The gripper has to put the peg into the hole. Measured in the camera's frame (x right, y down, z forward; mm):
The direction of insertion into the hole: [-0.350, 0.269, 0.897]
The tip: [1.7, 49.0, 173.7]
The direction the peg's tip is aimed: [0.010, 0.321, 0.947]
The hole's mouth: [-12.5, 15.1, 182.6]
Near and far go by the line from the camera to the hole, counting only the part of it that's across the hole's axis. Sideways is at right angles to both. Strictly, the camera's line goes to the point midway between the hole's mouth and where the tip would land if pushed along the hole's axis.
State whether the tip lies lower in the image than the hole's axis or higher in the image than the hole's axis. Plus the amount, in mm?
37.6 mm lower
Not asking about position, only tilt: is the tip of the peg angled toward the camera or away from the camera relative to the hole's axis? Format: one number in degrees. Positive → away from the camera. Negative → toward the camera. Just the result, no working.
19
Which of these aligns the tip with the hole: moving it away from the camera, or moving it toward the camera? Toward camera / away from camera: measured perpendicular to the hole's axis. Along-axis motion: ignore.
Toward
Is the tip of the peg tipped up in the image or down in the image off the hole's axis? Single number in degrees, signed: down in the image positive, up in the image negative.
9
